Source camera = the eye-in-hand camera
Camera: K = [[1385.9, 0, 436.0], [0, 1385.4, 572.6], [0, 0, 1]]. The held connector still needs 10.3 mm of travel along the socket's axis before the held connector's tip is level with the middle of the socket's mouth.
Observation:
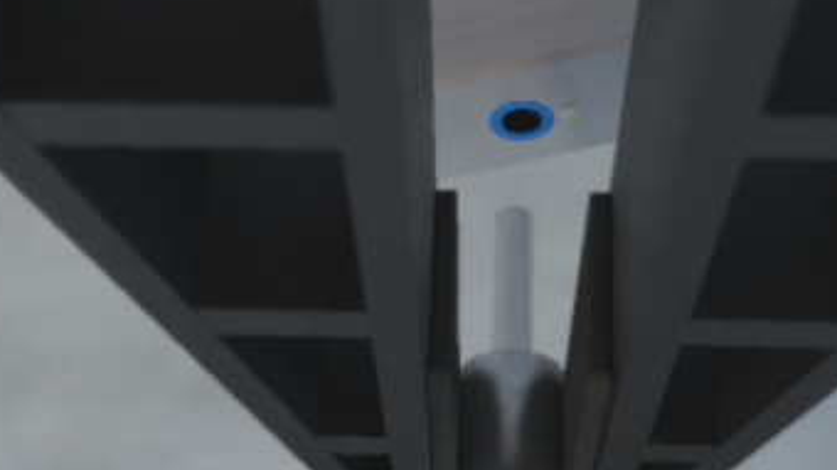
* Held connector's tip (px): [514, 213]
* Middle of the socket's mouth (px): [521, 120]
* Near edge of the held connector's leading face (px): [514, 205]
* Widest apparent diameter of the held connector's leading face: 28 px
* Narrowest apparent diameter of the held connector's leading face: 16 px
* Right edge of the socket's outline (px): [543, 120]
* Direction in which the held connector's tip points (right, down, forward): [0.04, -0.94, 0.33]
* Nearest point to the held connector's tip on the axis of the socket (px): [523, 209]
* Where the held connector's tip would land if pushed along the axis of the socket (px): [513, 124]
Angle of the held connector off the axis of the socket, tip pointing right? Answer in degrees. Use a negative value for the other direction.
2
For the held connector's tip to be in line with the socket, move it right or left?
Right
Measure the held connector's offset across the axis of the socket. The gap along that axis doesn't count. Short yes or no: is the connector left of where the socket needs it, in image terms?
Yes
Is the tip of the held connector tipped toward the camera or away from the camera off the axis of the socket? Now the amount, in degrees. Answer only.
Away, 2 deg
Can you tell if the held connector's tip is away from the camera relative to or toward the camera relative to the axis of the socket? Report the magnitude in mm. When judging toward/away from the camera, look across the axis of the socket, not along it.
Away, 1 mm
